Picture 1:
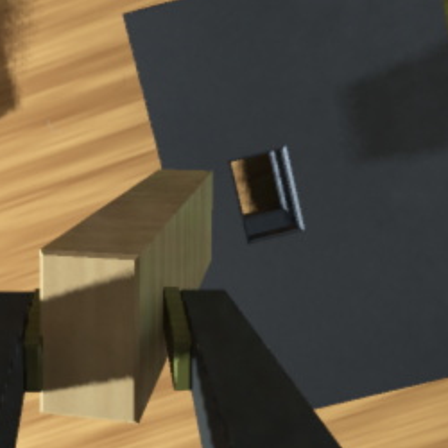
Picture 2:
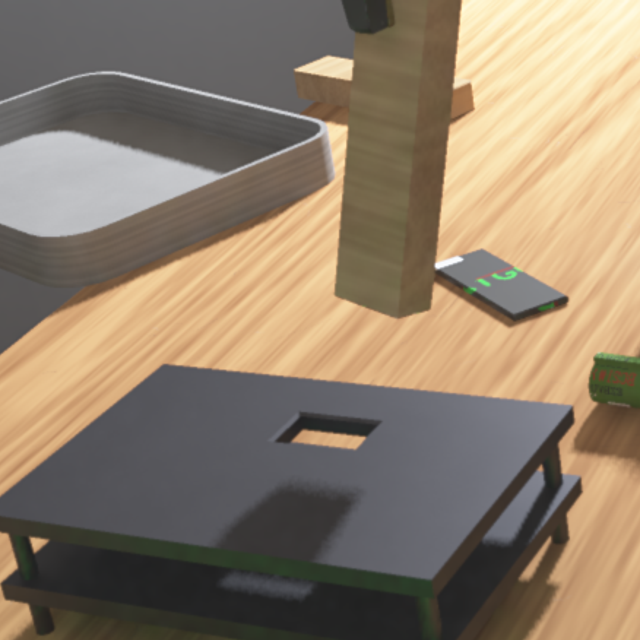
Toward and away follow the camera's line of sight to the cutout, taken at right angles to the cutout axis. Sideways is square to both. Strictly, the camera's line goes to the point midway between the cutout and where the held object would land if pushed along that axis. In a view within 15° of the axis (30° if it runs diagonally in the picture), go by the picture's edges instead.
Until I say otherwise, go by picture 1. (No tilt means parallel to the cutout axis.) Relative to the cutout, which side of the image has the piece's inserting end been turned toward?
Right
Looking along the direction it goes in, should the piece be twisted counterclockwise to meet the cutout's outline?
Yes.
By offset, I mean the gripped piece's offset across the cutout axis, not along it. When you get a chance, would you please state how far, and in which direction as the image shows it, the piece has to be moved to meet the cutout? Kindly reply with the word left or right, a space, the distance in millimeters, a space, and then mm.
right 21.0 mm
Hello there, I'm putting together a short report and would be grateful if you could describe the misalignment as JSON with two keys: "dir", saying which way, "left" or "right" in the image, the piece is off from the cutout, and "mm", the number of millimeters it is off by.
{"dir": "left", "mm": 21.0}
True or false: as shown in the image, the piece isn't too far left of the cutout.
False
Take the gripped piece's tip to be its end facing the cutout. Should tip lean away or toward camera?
toward
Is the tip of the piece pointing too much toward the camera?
No
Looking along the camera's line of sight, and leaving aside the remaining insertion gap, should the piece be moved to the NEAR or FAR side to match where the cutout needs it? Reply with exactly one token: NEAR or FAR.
FAR
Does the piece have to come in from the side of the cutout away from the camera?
No
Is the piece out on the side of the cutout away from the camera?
No
